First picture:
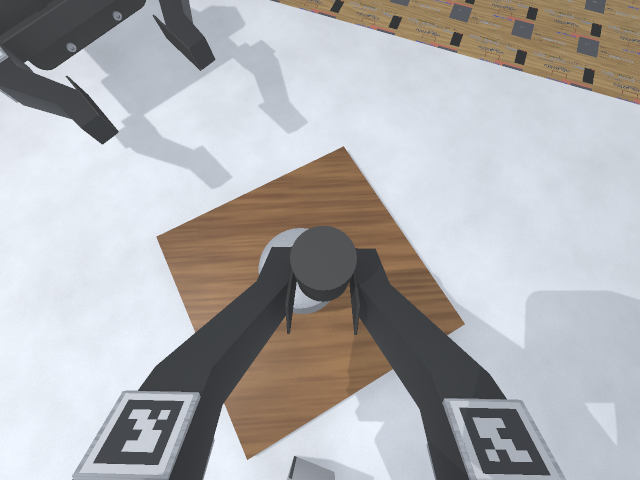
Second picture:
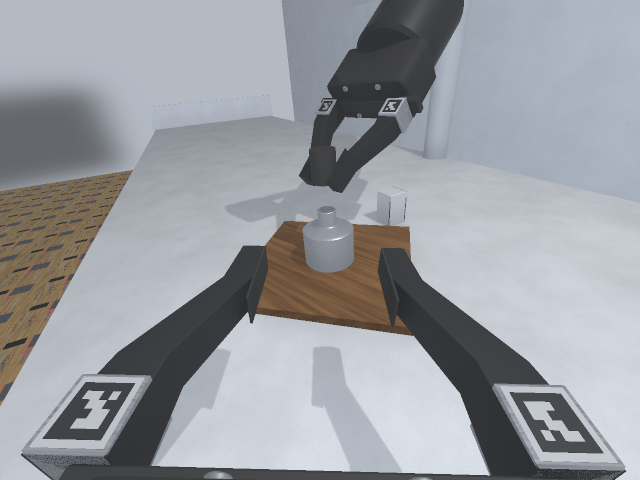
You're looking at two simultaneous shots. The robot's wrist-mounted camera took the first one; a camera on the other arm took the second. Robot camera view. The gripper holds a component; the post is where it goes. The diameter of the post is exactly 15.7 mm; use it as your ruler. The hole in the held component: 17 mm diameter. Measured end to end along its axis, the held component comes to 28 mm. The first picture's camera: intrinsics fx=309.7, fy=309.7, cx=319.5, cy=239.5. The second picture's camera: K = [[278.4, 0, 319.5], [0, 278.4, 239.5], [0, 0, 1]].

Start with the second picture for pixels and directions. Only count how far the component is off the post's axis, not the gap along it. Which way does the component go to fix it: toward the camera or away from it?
Toward the camera, 17.3 mm.

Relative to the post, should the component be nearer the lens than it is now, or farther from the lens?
Nearer

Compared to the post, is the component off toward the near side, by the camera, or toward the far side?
Toward the far side, 17.3 mm.
